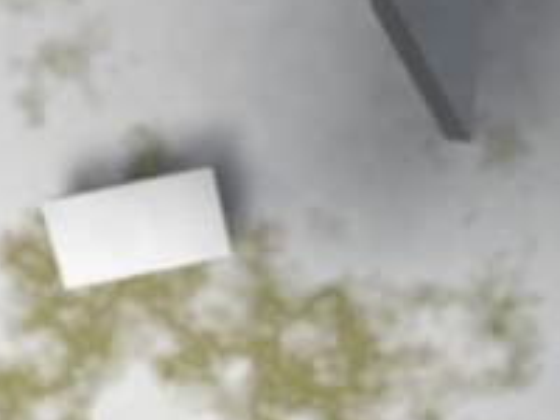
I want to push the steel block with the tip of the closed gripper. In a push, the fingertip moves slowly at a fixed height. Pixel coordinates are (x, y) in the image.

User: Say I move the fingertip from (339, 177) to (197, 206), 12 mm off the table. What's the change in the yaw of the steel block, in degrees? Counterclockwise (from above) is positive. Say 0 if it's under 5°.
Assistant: 0
